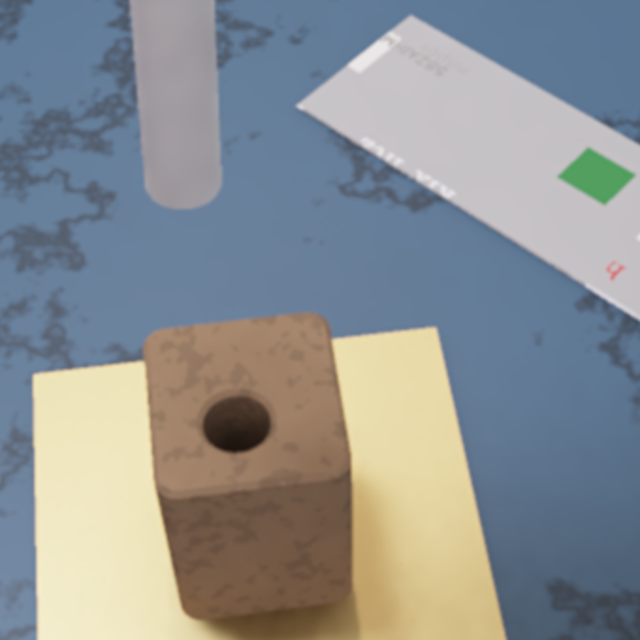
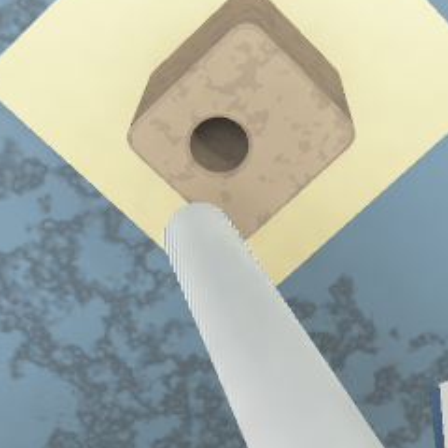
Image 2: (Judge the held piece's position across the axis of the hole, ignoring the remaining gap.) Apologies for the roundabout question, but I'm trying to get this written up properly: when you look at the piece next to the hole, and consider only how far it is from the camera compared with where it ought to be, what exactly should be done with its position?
Move it farther from the camera
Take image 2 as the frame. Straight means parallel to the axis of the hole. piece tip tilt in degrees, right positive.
-10
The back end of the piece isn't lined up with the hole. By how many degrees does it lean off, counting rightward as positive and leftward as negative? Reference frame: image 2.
+10°
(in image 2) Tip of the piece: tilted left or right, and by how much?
Left by 10°
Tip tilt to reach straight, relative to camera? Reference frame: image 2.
8° toward the camera.
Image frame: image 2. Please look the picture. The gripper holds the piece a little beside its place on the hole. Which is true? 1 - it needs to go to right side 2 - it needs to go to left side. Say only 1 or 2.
1
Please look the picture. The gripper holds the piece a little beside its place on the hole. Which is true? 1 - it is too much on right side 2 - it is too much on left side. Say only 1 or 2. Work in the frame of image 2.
2
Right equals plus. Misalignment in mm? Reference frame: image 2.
-1.7 mm
